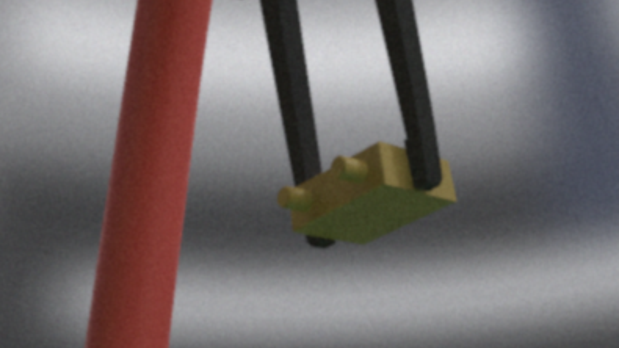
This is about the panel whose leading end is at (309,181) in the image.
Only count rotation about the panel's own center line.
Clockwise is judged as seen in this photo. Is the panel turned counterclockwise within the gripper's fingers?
No
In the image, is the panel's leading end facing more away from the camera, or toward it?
Toward
